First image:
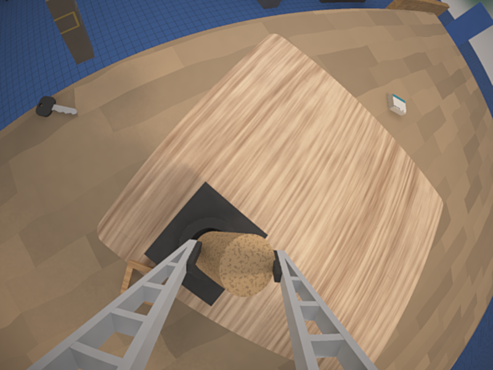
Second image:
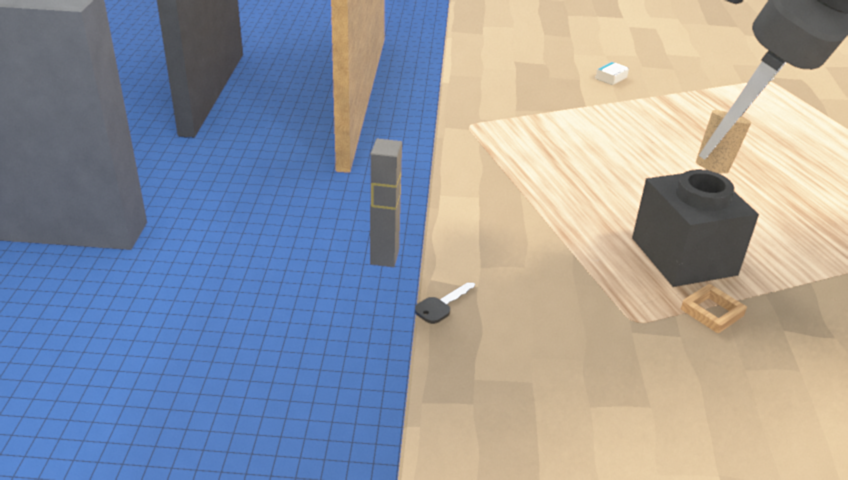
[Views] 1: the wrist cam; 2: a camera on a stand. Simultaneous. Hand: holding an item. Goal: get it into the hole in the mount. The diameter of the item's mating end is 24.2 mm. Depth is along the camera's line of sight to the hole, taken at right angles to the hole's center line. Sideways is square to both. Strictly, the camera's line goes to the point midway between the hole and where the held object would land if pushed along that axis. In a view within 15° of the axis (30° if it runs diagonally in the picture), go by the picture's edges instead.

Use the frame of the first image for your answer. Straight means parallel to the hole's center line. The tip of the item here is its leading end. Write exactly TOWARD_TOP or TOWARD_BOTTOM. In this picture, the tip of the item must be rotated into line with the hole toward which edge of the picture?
TOWARD_BOTTOM
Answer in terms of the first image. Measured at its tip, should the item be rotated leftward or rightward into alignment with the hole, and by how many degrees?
Rightward, 16°
